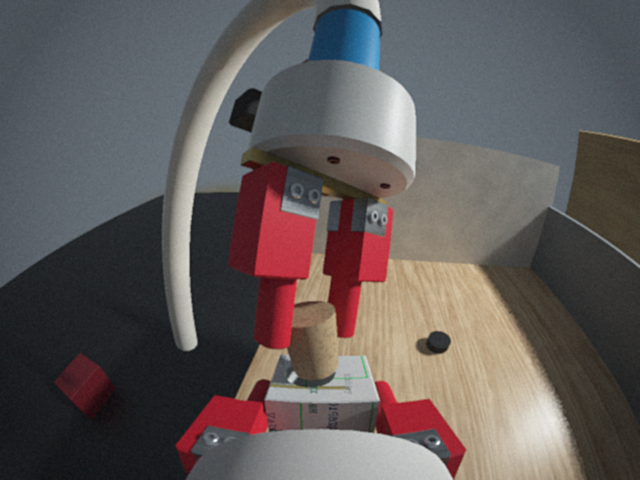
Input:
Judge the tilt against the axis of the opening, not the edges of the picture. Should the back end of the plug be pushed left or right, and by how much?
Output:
Right, 9°

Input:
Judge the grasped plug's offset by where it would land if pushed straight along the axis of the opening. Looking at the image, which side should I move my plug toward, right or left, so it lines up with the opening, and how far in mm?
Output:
Left, 3.1 mm

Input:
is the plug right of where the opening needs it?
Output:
yes

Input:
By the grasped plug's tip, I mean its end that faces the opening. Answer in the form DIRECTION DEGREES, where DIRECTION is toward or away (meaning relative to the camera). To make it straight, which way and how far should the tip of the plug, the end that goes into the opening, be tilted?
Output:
toward 7
